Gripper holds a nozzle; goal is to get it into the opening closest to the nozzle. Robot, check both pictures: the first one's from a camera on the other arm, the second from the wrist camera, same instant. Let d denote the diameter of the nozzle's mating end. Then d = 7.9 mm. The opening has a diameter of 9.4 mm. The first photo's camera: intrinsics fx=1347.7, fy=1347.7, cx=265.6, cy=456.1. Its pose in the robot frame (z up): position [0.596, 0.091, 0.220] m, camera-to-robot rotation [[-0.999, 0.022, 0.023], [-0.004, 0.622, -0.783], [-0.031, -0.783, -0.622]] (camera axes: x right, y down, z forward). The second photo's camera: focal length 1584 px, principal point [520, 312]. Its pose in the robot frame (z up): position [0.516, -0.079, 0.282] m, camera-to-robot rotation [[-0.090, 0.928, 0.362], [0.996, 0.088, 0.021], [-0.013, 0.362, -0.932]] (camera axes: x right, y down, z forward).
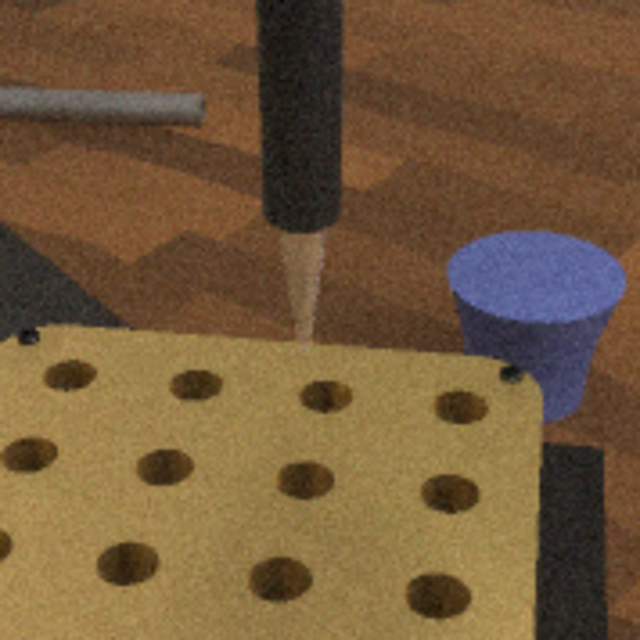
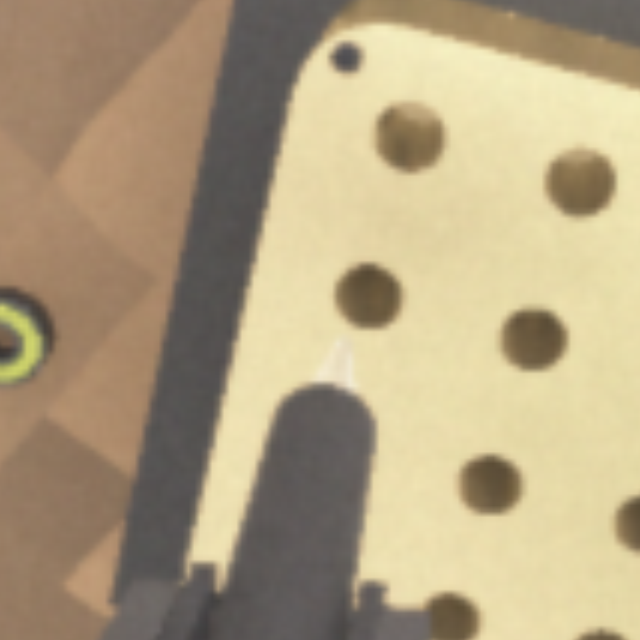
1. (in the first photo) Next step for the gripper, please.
Shift the nozzle 3.5 mm right and 2.2 mm toward the camera. Then slide it straight in.
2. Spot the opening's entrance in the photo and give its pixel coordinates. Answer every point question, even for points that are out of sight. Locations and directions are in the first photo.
[325, 396]
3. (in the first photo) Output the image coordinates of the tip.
[304, 352]
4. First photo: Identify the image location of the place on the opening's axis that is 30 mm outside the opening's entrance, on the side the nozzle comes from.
[325, 239]
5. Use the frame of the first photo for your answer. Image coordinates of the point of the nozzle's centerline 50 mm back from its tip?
[300, 68]
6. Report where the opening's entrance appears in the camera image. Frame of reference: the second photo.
[368, 297]
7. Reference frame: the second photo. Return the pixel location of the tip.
[343, 341]
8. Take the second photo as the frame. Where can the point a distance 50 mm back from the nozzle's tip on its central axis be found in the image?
[301, 533]
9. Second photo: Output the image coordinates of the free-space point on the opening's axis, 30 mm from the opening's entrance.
[342, 389]
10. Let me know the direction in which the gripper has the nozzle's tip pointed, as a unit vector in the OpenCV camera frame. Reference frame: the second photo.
[-0.02, -0.36, 0.93]
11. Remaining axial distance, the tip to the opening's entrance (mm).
7.5 mm
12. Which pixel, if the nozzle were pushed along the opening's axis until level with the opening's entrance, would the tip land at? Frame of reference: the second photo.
[350, 320]
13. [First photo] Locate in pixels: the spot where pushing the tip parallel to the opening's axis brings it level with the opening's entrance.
[305, 388]
